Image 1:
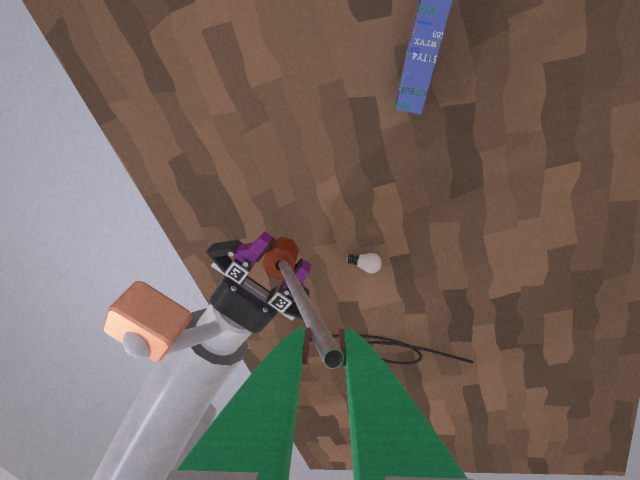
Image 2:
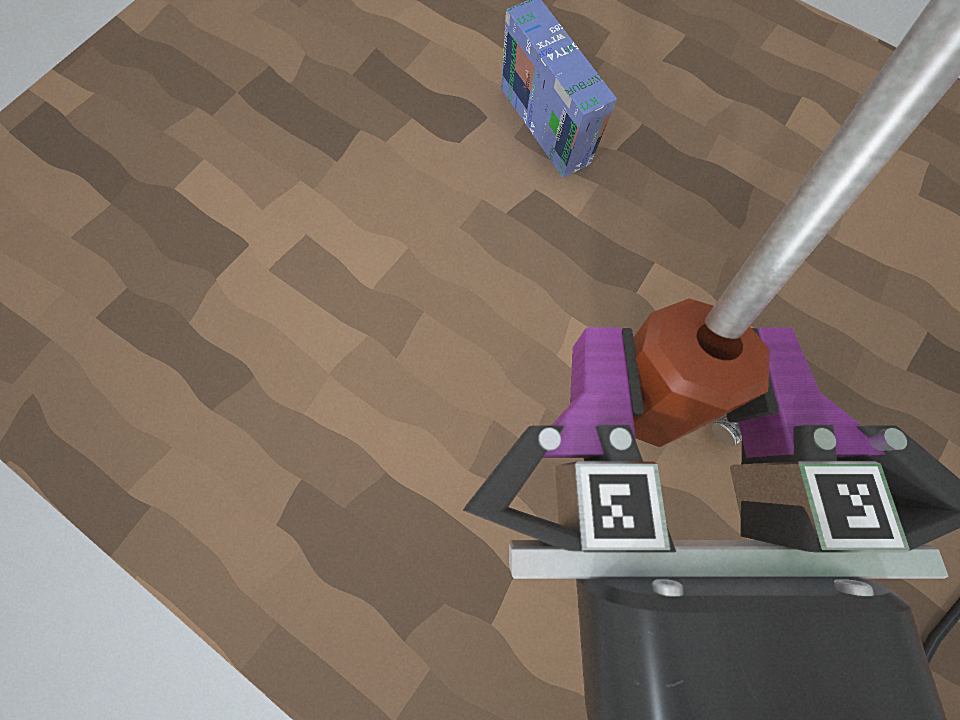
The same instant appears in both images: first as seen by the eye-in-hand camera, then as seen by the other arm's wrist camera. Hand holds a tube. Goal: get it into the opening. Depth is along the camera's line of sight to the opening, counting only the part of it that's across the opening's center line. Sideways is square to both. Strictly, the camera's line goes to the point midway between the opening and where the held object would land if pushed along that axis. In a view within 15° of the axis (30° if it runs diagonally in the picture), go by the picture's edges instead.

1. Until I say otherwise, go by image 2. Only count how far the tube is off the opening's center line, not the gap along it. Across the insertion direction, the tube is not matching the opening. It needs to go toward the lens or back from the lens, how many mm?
Toward the lens, 2.1 mm.

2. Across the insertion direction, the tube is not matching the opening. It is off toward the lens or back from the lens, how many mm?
Back from the lens, 2.1 mm.

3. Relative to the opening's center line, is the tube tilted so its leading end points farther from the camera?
No

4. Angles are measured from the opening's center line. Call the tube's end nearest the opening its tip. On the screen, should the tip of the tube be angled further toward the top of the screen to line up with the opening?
Yes

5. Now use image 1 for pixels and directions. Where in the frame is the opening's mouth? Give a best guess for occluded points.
(281, 265)

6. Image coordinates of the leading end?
(283, 264)

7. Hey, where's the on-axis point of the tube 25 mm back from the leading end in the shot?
(287, 271)

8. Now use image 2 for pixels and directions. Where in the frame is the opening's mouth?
(719, 340)

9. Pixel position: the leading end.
(723, 326)

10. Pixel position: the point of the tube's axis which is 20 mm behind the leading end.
(787, 243)

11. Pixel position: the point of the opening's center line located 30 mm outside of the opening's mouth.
(839, 237)

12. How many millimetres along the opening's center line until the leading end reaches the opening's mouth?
1.7 mm

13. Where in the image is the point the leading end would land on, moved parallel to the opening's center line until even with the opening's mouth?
(718, 330)

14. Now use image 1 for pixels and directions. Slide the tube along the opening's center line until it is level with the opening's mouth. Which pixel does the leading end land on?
(283, 263)
